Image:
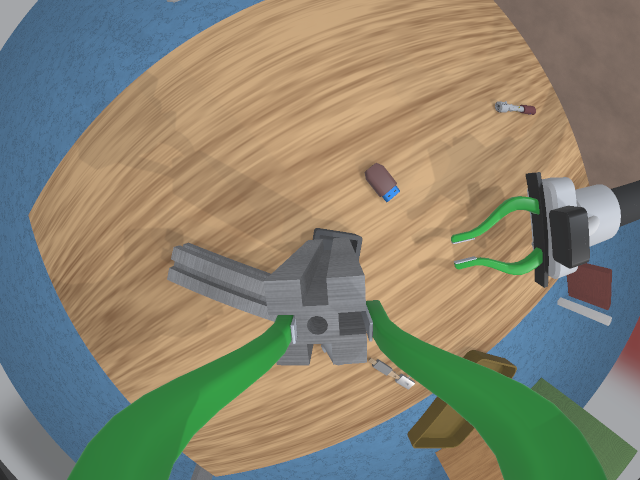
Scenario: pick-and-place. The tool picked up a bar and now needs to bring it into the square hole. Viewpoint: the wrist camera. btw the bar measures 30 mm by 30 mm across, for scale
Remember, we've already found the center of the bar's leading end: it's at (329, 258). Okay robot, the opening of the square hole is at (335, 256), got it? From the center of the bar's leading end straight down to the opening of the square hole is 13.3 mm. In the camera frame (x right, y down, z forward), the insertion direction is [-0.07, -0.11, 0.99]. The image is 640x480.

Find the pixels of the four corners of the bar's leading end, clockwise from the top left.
(307, 240), (348, 237), (350, 276), (311, 279)
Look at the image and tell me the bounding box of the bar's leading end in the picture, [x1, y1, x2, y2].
[307, 237, 350, 279]
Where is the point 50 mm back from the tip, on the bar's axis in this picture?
(326, 275)
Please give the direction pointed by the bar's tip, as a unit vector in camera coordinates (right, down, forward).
[0.07, -0.11, 0.99]
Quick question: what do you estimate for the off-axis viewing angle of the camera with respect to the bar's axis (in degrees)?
11 degrees
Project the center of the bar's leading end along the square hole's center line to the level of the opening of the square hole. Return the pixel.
(327, 255)
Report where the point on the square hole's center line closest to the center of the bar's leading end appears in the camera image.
(338, 259)
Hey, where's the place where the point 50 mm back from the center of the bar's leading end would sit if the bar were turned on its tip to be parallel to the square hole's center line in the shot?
(339, 275)
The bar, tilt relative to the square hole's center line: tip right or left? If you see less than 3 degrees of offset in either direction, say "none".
right
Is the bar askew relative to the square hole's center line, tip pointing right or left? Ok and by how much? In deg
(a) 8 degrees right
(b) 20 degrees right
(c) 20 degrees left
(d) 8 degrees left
a
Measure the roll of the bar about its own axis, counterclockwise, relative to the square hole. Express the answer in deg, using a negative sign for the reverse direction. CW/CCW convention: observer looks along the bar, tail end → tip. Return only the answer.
+14
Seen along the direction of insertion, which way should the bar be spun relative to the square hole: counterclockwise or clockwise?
It should be spun clockwise.
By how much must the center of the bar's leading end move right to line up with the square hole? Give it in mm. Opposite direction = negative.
+6
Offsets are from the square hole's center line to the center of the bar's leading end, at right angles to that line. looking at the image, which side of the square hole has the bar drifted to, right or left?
left
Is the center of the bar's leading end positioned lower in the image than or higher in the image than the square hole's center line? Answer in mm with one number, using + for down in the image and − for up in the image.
-1
